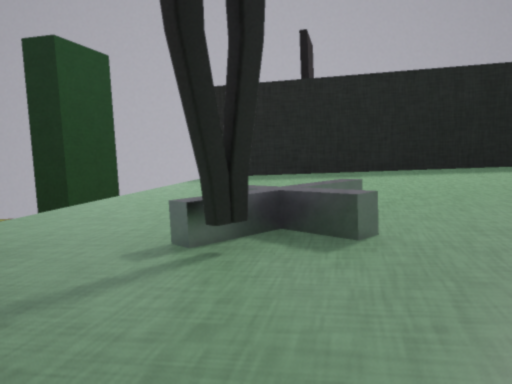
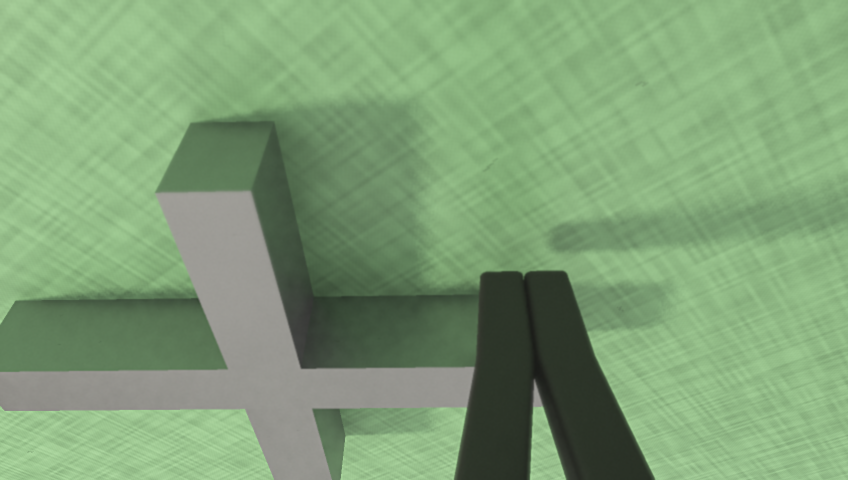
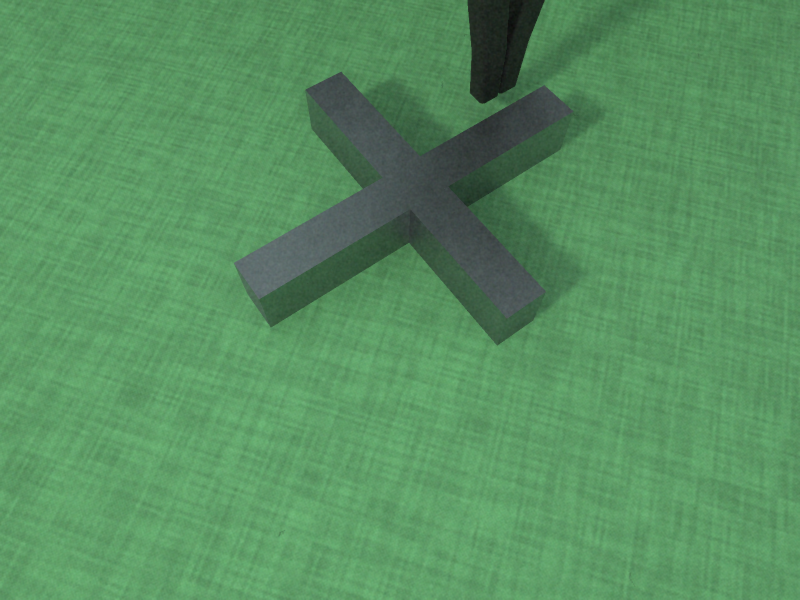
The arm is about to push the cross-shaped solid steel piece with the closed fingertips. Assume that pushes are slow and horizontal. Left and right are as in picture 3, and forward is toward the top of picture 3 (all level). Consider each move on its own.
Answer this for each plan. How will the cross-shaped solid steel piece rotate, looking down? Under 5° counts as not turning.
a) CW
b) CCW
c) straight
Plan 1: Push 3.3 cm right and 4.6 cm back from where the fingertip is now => a
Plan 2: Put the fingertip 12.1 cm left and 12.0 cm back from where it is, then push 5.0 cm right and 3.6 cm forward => c
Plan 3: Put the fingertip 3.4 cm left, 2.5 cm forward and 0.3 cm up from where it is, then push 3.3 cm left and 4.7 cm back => b
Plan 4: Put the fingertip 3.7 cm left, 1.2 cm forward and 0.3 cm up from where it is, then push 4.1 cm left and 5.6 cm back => b
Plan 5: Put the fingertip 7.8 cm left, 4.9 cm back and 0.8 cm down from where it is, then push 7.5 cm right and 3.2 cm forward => a
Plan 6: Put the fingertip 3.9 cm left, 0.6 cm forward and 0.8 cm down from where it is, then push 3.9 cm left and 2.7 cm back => b
